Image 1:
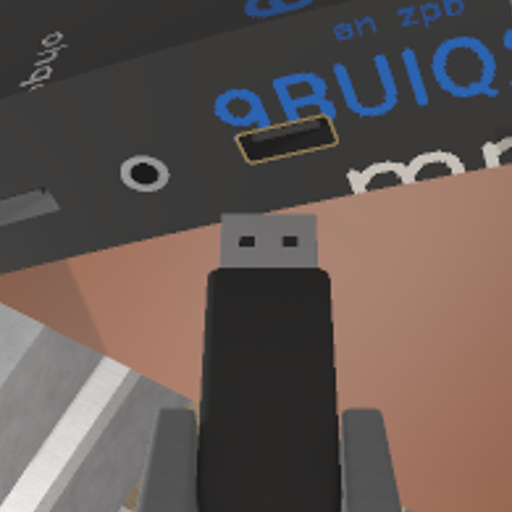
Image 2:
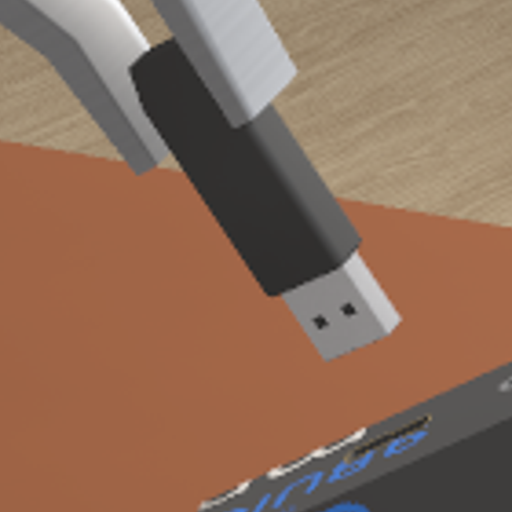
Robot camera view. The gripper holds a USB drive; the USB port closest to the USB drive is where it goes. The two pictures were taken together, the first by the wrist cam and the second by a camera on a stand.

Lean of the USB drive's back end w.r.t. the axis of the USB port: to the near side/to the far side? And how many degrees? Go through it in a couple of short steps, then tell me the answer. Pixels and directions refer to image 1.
If it were straight, the USB drive would be seen about 46° from end-on
It's seen about 40° from end-on
Its back end leans 46 - 40 = 6° to the near side, so its tip points to the far side
Answer: Near side, 6°
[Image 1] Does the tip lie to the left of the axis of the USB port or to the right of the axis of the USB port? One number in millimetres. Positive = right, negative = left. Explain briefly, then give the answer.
Tip at [268, 225], USB port at [287, 139]
Gap along the axis ≈ 13.2 mm
Pushed straight in, it lands at [272, 156]
Its miss has a component of 14.0 px left
Scale that way ≈ 7.35 px/mm
Offset = 14.0 / 7.35 = 1.9 mm
Answer: -1.9
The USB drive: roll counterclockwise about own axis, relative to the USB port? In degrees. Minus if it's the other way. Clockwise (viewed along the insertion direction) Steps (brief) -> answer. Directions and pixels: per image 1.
Across its tip, its midline runs from [222, 225] to [315, 225]
Matched to the USB port, that would run from [225, 237] to [313, 214]
So it's rolled about 19° clockwise
Answer: -19
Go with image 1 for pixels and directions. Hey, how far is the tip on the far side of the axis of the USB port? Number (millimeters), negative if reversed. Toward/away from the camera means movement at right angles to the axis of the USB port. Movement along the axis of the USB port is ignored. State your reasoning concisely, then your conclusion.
Image 1: tip at [268, 225], USB port at [287, 139]
Image 2: tip at [363, 341], USB port at [387, 439]
Let g be the gap along the axis, d the offset away from image 1's camera, and s the offset to the right in image 1
s ≈ -1.9 mm
In image 1 it looks 11.2 mm out along the axis: 0.66 g + 0.75 d + 0.01 s = 11.2
In image 2 it looks 13.2 mm out along the axis: 0.98 g + 0.16 d + 0.13 s = 13.2
Solving: g = 13.2 mm, d = 3.4 mm
Answer: 3.4
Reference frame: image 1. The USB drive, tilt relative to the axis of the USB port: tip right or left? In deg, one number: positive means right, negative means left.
-2
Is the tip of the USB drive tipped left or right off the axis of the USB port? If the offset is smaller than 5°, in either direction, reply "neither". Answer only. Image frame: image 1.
neither
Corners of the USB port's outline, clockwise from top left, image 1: [237, 136], [326, 115], [336, 142], [249, 162]
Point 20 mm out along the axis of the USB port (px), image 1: [283, 247]
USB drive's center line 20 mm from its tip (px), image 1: [268, 338]
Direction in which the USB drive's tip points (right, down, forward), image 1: [0.00, -0.77, 0.63]
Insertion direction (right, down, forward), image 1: [0.04, -0.83, 0.55]
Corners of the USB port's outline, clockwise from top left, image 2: [351, 450], [429, 415], [423, 426], [344, 462]
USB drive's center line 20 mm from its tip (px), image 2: [284, 223]
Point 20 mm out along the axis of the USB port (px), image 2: [318, 312]
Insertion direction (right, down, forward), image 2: [0.48, 0.88, 0.05]
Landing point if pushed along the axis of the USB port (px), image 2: [409, 425]
